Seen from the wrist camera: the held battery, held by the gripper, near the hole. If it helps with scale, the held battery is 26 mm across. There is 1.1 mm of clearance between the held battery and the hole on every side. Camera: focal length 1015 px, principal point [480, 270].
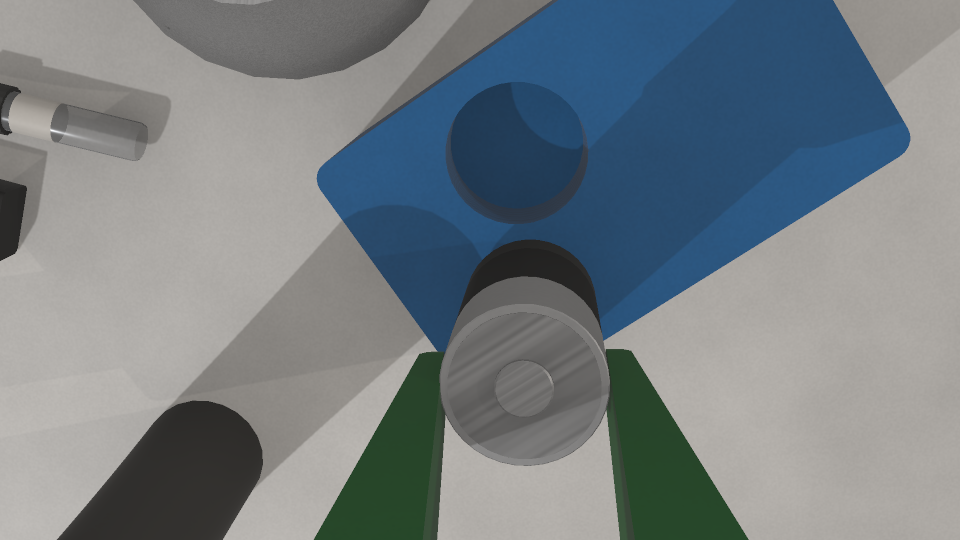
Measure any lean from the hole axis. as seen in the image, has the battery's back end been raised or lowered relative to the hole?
it's been raised.
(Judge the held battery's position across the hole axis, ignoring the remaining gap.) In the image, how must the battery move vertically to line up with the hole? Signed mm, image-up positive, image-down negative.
+29 mm
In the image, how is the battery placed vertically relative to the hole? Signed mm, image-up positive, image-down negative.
-29 mm
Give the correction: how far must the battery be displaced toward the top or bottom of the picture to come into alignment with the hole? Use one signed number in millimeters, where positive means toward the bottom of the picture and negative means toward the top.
-29 mm
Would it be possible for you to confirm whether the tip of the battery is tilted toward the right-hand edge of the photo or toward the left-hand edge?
It is tilted toward the right-hand edge.
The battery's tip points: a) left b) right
b
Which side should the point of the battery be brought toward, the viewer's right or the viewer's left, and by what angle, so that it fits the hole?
The viewer's left, 2°
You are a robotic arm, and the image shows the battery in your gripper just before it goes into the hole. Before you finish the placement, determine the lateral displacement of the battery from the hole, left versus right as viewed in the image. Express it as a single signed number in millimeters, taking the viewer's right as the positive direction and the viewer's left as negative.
+3 mm
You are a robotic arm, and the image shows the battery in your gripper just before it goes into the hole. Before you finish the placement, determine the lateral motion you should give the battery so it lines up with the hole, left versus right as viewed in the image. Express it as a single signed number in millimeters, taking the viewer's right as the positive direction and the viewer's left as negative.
-3 mm
